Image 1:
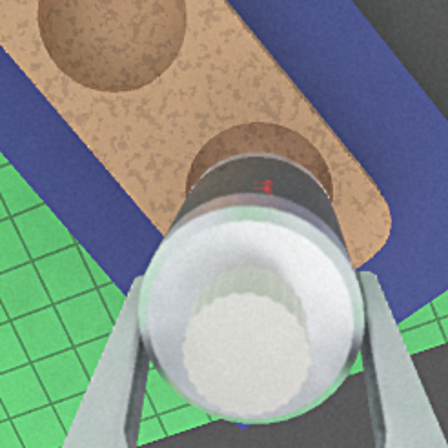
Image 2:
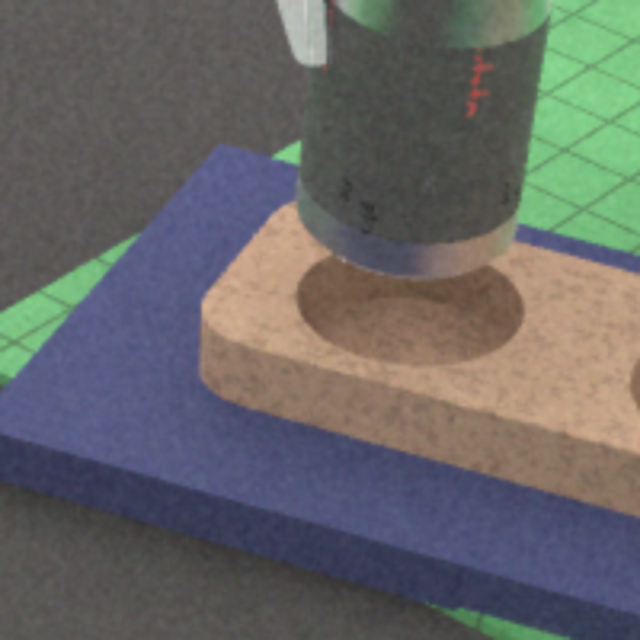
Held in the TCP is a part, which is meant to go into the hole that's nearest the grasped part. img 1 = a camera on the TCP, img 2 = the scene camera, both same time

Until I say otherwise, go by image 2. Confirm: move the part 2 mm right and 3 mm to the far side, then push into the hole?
Not yet. That move goes the wrong way. Swing the part's back end 3° left and 3° to the far side, pivoting on its leading end. Shift the part 2 mm right and 3 mm to the near side. Then guide it straight in.
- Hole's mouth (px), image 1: (258, 194)
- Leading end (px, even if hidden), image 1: (258, 226)
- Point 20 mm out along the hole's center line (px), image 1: (257, 219)
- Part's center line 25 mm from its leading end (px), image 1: (255, 258)
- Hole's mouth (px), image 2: (410, 302)
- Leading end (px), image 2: (405, 220)
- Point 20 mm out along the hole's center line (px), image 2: (418, 201)
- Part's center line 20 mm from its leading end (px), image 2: (418, 121)
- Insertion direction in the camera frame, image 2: [-0.10, 0.77, 0.63]
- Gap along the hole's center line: 14 mm
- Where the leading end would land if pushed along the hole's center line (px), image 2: (399, 292)
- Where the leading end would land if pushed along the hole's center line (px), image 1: (259, 207)
